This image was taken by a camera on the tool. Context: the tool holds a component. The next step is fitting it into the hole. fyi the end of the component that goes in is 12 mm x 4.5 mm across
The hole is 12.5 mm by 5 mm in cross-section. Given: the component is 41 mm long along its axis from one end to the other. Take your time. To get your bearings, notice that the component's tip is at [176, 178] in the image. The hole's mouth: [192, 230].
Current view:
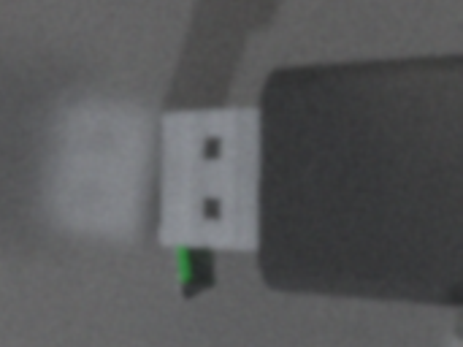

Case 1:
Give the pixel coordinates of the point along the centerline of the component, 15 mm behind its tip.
[325, 179]
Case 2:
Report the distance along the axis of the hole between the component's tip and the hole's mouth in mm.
0.7 mm
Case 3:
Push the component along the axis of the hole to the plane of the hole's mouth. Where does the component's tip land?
[170, 177]
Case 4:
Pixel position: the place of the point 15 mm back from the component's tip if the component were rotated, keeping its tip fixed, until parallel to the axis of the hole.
[330, 193]
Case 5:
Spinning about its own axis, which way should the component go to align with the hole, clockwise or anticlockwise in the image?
It should go anticlockwise.
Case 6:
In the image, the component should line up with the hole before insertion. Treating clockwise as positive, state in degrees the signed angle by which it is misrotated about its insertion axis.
+16°
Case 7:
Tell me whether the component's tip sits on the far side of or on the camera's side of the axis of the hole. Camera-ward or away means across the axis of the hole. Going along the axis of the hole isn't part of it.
camera's side
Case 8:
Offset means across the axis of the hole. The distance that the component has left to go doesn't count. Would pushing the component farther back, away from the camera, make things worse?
No
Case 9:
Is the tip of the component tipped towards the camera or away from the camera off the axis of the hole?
away
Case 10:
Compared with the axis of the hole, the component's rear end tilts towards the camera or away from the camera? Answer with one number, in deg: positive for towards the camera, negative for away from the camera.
3
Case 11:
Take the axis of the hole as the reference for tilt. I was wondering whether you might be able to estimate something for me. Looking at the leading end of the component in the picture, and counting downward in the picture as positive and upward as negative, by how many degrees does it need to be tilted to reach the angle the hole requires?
-4°
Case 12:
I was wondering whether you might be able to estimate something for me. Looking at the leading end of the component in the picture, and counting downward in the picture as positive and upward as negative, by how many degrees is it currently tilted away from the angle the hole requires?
+4°
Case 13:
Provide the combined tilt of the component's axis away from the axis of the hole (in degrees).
5
